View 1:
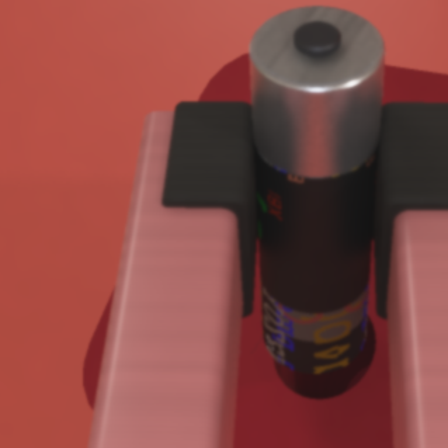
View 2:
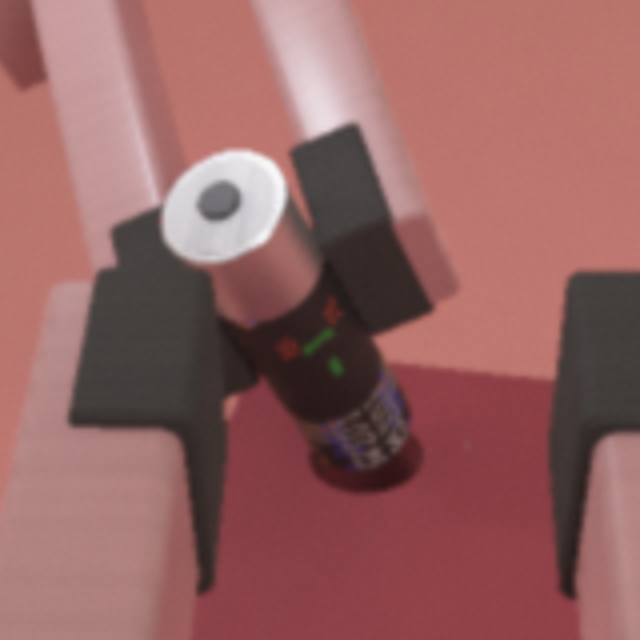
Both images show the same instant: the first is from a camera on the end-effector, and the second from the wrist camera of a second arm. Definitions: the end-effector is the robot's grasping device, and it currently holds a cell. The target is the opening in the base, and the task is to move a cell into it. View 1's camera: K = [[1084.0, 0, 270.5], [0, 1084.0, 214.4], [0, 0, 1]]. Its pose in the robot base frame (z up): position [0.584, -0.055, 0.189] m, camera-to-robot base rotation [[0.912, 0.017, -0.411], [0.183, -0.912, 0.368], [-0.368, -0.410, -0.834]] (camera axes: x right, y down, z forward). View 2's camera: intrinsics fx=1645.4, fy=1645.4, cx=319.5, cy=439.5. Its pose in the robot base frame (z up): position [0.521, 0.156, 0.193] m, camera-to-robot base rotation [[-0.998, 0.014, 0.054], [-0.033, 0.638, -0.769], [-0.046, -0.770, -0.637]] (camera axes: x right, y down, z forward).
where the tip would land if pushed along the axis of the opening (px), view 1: (327, 345)
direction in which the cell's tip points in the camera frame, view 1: [0.02, 0.68, 0.73]
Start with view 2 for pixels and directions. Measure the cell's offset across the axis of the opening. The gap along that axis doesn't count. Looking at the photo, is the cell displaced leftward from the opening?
Yes
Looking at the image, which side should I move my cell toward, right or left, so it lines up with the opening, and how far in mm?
Right, 1 mm
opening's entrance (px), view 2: (366, 455)
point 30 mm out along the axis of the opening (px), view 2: (359, 270)
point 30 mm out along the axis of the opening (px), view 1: (241, 268)
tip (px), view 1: (314, 332)
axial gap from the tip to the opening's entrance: 0.006 m
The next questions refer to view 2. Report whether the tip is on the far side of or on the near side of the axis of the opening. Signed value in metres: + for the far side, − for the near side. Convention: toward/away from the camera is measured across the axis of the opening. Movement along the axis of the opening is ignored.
0.000
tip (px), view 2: (360, 423)
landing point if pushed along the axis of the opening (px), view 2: (361, 456)
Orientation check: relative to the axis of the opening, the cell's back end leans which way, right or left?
left
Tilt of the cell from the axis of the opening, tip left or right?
right
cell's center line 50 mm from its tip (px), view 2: (221, 204)
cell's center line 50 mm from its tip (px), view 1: (317, 43)
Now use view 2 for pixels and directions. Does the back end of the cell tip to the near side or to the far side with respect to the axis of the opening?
near side
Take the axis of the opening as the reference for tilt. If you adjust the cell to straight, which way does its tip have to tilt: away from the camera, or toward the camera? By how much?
Toward the camera, 21 degrees
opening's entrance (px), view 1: (323, 346)
